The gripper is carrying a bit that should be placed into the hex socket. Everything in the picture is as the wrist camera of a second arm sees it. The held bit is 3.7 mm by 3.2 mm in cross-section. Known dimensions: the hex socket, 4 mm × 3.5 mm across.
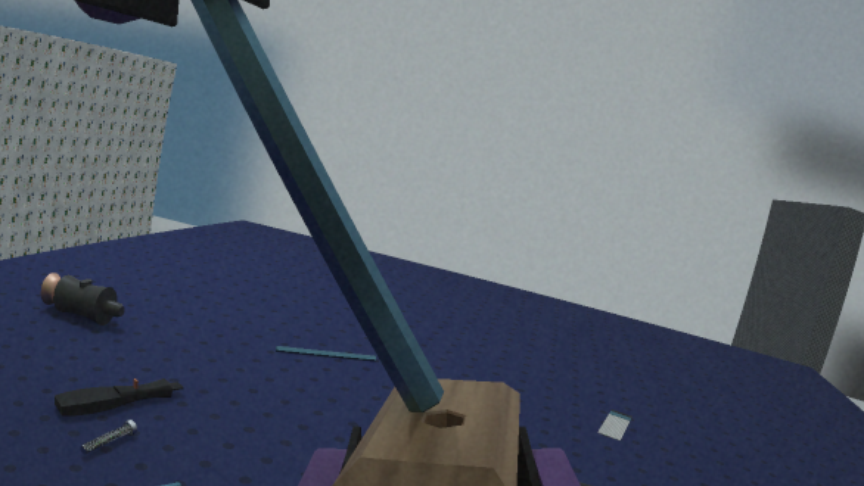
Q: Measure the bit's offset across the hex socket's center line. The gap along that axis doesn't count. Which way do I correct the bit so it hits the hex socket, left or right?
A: right

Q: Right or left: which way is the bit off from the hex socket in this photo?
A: It's off to the left.

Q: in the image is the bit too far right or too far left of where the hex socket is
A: too far left

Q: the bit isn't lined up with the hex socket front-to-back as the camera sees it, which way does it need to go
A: forward, toward the camera

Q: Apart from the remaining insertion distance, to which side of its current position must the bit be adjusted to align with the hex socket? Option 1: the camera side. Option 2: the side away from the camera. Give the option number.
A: 1

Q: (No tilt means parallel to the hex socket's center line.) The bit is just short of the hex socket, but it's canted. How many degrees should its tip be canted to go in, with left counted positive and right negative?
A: +28°

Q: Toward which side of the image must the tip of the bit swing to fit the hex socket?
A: Left

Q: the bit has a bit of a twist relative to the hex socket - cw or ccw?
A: cw

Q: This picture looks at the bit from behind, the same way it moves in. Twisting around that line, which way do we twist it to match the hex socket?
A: Counterclockwise.

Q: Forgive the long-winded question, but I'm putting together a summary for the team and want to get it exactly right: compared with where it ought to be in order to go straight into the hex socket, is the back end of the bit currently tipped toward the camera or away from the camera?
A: Toward
